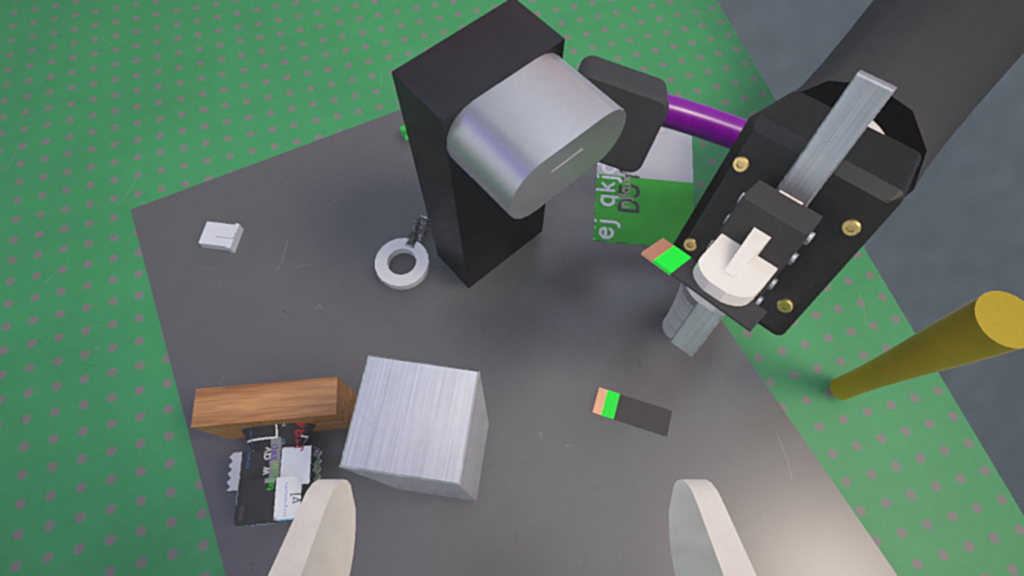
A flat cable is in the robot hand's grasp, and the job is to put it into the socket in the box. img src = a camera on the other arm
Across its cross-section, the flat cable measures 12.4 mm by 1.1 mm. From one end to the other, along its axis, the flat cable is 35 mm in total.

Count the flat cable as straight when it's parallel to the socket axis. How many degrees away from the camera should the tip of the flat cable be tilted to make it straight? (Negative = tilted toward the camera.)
-3°
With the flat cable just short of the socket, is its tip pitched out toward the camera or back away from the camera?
Back away from the camera
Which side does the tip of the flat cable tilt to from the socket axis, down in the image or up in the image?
down
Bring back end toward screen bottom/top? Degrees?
Toward screen bottom, 7°
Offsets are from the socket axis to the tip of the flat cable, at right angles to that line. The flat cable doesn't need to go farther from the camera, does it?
Yes, it does.
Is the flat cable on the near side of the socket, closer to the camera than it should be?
Yes
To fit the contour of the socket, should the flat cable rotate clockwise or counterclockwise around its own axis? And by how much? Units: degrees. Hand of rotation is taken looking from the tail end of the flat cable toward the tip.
27° counterclockwise
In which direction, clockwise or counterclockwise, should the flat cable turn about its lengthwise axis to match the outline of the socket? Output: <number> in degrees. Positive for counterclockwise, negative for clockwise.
27
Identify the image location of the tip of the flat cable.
(652, 246)
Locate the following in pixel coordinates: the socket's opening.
(567, 158)
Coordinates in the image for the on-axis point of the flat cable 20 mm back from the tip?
(710, 287)
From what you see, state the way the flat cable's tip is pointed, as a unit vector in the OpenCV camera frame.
[-0.71, -0.60, 0.36]
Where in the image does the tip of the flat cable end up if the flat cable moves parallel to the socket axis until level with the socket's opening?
(561, 163)
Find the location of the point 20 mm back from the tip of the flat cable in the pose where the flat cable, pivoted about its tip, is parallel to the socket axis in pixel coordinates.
(704, 293)
